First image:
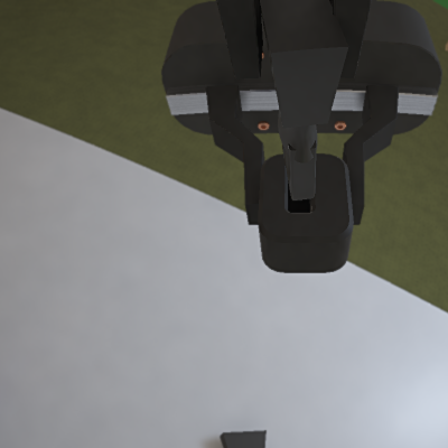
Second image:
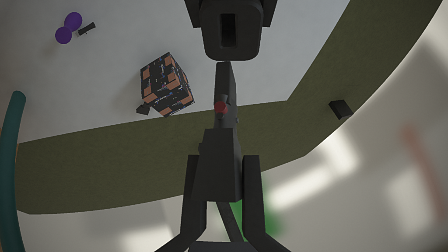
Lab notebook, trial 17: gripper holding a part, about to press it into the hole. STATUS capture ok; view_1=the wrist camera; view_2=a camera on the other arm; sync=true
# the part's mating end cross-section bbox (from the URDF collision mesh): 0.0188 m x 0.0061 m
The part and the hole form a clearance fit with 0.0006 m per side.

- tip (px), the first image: x=298, y=173
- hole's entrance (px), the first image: x=299, y=186
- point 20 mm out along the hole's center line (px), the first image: x=300, y=139
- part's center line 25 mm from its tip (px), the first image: x=296, y=105
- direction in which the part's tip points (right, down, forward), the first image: [0.03, 0.36, 0.93]
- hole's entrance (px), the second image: x=228, y=32
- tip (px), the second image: x=227, y=74
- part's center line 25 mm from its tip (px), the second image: x=225, y=126
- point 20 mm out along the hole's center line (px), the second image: x=227, y=60
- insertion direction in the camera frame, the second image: [0.01, -0.90, 0.43]
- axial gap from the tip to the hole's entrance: 17 mm
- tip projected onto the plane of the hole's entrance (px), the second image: x=227, y=49
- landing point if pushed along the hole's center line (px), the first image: x=298, y=213
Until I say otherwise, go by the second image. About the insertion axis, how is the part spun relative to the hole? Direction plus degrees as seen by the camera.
CCW 8°
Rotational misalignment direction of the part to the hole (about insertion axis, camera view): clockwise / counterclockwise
counterclockwise
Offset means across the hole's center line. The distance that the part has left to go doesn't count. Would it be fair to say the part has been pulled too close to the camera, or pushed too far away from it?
pushed
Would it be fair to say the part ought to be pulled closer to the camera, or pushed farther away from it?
pulled
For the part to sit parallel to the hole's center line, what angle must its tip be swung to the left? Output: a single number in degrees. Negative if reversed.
1
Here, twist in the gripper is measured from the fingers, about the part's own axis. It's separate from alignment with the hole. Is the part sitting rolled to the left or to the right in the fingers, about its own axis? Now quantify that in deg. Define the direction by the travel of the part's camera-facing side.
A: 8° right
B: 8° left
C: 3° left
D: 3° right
B
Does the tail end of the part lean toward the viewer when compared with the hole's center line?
no
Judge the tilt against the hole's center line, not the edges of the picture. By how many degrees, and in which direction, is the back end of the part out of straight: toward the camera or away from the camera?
5°, away from the camera
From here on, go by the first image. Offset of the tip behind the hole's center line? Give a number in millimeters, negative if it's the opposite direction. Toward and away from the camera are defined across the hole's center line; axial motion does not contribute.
-11
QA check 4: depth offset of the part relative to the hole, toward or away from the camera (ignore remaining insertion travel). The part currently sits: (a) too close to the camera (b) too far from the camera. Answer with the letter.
a
